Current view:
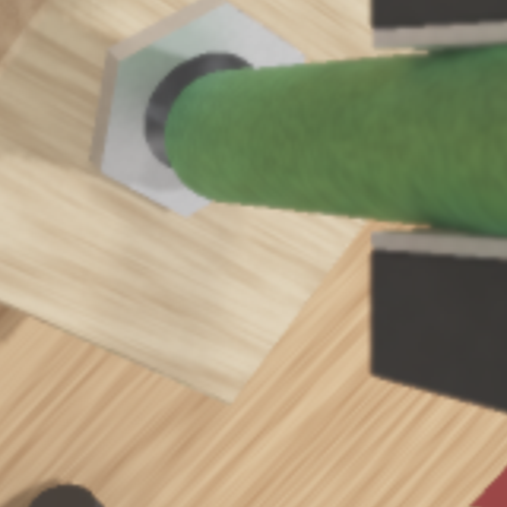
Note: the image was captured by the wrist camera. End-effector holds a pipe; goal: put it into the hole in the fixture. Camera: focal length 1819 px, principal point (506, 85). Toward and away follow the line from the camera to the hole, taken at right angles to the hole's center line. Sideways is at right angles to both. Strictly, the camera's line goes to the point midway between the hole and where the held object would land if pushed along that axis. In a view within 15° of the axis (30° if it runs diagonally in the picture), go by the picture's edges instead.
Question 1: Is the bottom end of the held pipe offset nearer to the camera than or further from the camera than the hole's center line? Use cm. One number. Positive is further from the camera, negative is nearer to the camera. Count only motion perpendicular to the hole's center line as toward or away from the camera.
0.00

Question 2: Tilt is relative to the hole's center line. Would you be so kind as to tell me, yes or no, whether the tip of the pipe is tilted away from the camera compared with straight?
Yes
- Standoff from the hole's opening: 0.59 cm

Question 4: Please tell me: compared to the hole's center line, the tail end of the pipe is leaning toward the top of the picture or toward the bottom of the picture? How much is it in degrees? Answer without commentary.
12° up

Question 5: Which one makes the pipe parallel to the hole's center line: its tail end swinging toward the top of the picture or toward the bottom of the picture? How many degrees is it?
12° down
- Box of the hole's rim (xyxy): [143, 52, 264, 171]
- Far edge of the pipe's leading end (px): (279, 176)
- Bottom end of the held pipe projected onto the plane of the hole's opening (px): (205, 112)
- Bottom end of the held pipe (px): (229, 136)
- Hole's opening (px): (205, 112)
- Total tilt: 28°
